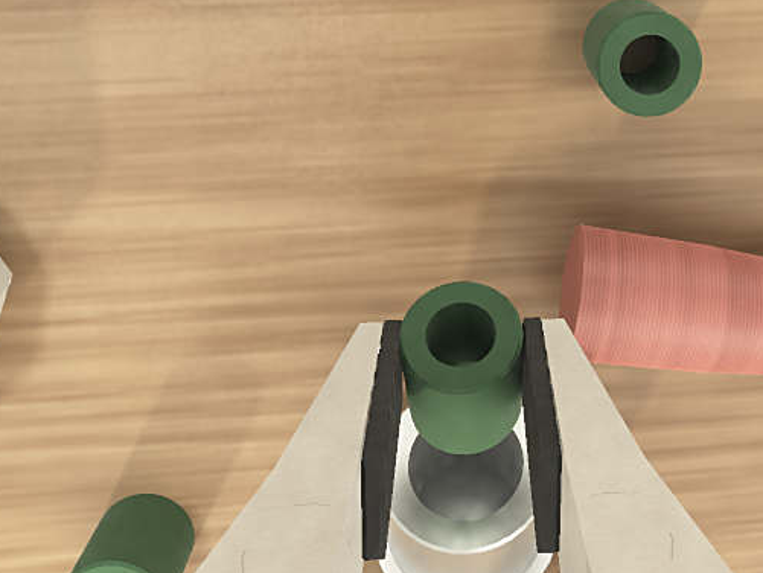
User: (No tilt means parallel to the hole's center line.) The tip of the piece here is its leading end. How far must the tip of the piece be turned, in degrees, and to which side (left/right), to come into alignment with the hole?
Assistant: 2 degrees, left

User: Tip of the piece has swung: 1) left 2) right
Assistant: 2

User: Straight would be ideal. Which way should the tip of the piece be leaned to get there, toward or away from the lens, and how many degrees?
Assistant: Toward the lens, 2°

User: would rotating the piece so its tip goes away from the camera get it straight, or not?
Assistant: no

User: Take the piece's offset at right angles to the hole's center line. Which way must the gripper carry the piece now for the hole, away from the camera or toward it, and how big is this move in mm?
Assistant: Toward the camera, 4 mm.
